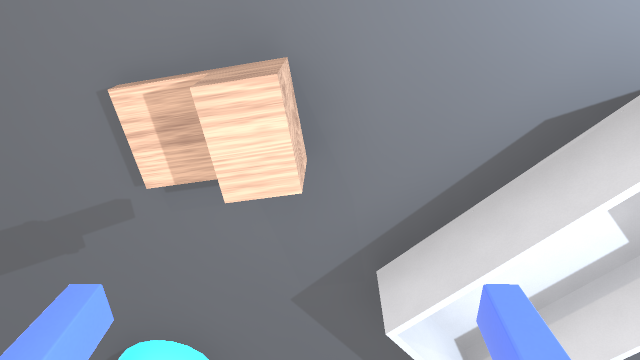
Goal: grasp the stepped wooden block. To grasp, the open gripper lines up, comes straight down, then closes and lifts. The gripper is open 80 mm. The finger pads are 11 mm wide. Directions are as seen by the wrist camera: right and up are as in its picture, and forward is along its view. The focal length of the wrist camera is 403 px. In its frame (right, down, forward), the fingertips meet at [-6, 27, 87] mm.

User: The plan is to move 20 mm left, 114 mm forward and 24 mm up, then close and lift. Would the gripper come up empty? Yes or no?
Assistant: Yes

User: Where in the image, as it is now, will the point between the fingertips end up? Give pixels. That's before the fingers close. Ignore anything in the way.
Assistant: [266, 185]

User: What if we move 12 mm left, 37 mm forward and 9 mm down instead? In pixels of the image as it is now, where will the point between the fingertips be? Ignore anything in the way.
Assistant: [260, 295]

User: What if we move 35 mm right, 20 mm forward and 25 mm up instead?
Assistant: [429, 184]

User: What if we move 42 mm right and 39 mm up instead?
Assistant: [486, 124]
